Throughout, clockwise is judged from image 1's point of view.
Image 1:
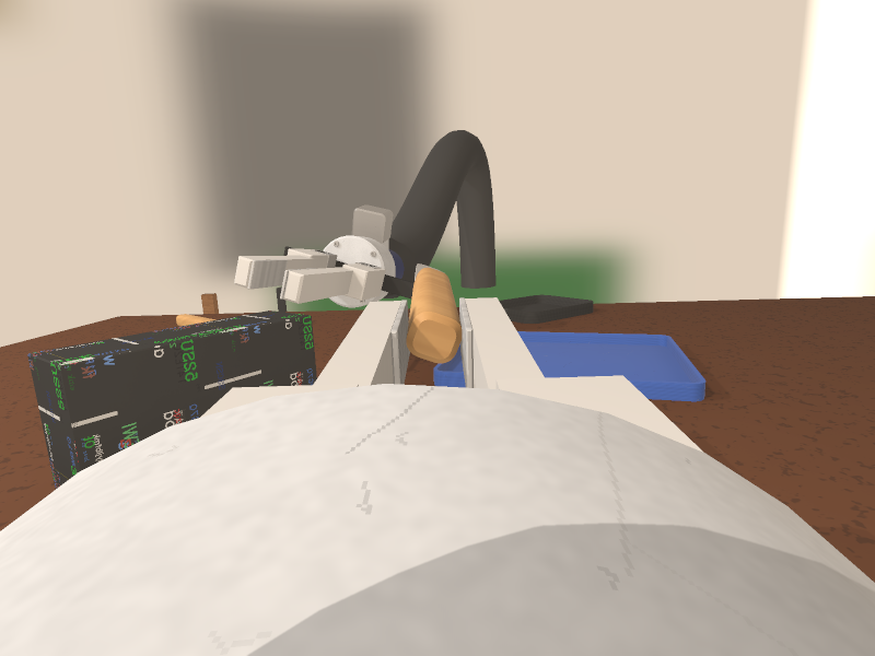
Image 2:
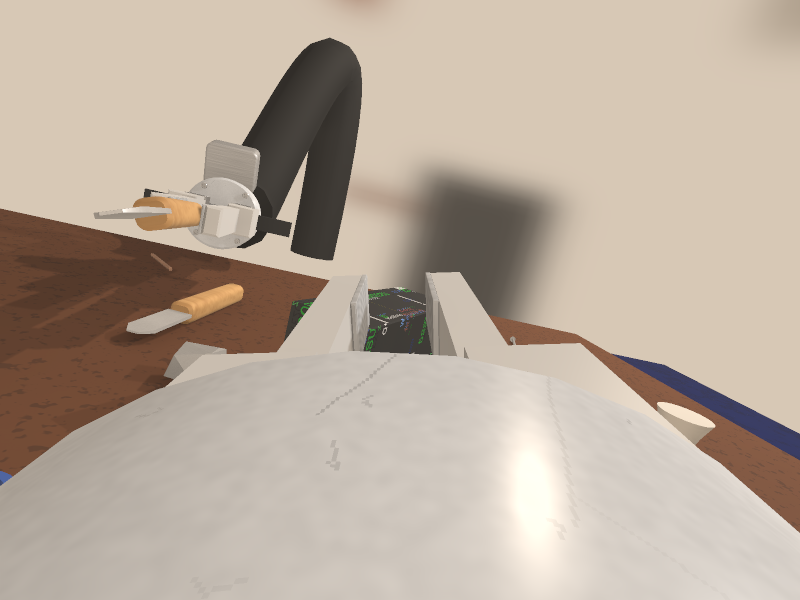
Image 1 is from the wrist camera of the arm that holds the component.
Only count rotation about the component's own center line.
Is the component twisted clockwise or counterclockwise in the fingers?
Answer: Clockwise

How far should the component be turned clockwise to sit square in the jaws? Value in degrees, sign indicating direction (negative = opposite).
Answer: -22
